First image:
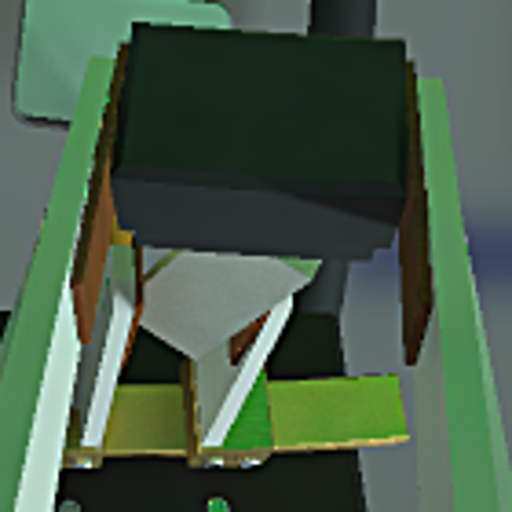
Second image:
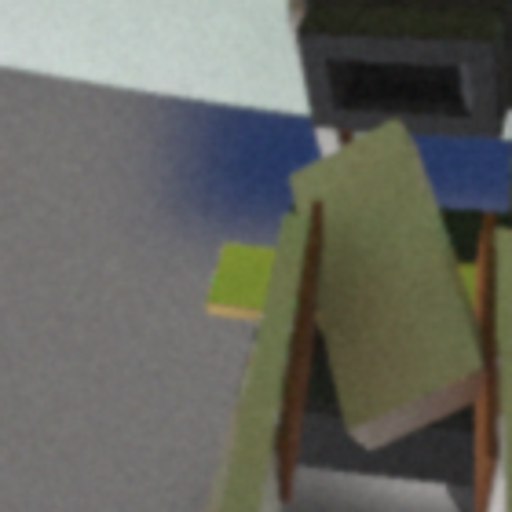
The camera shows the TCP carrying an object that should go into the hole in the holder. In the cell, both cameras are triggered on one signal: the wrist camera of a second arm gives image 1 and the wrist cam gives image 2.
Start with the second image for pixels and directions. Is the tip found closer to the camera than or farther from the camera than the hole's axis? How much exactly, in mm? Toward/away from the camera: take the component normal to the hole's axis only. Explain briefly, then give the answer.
Tip at (351, 158), hole at (398, 87)
Gap along the axis ≈ 18.6 mm
Pushed straight in, it lands at (382, 80)
Its miss has a component of 1.1 px closer to the camera
Scale that way ≈ 5.19 px/mm
Offset = 1.1 / 5.19 = 0.2 mm
Final answer: 0.2 mm closer
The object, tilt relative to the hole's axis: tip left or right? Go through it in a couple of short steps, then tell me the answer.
Tip at (351, 158)
30 mm back along its center line: (398, 322)
If it were straight, that would be at (289, 317)
The difference has a component of 104.8 px right
At about 8.62 px/mm, that's 104.8 / 8.62 = 12.2 mm
Its tail end leans asin(12.2 / 30) = 24° that way, so its tip points left
Final answer: left
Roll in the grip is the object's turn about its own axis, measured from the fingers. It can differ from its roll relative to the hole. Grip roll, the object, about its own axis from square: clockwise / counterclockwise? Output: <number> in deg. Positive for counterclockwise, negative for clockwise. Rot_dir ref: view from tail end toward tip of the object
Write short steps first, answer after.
Across its tip, its midline runs from (299, 186) to (405, 129)
Square in the fingers, that would run from (290, 163) to (412, 152)
So it's rolled about 31° counterclockwise
Final answer: 31
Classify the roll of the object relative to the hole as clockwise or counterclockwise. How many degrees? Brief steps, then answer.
Across its tip, its midline runs from (299, 186) to (405, 129)
Matched to the hole, that would run from (291, 170) to (411, 145)
So it's rolled about 22° counterclockwise
Final answer: 22° counterclockwise
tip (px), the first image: (271, 238)
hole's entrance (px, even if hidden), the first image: (257, 194)
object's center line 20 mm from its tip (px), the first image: (215, 282)
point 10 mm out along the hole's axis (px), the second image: (383, 128)
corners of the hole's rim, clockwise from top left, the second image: (335, 65), (459, 70), (462, 109), (341, 102)
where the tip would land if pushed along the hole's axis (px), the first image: (276, 187)
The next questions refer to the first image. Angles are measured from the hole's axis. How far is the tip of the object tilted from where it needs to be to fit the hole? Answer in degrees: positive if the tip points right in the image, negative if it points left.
+24°
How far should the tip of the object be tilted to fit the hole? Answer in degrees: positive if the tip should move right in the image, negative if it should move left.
-24°
